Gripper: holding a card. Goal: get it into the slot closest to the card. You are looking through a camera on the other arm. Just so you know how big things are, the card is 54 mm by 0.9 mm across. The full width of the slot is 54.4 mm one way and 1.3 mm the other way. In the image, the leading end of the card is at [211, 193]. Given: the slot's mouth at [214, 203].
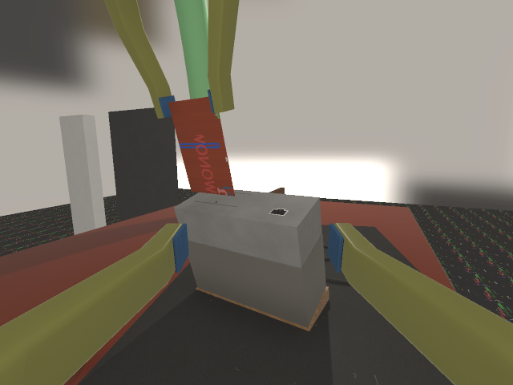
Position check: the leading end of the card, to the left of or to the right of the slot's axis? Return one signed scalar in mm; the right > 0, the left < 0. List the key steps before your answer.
Tip at [211, 193], slot at [214, 203]
Gap along the axis ≈ 10.7 mm
Pushed straight in, it lands at [214, 203]
Its miss has a component of 0.2 px to the right
Scale that way ≈ 1.04 px/mm
Offset = 0.2 / 1.04 = 0.2 mm
So: 0.2

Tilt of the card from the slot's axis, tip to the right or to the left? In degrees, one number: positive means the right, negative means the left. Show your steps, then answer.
Tip at [211, 193]
50 mm back along its center line: [200, 141]
If it were straight, that would be at [199, 142]
The difference has a component of 0.6 px to the right
At about 1.15 px/mm, that's 0.6 / 1.15 = 0.5 mm
Its back end leans asin(0.5 / 50) = 1° that way, so its tip points to the left
So: -1
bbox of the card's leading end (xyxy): [192, 191, 233, 196]
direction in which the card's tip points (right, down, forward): [0.14, 0.91, 0.38]
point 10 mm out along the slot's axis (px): [211, 194]
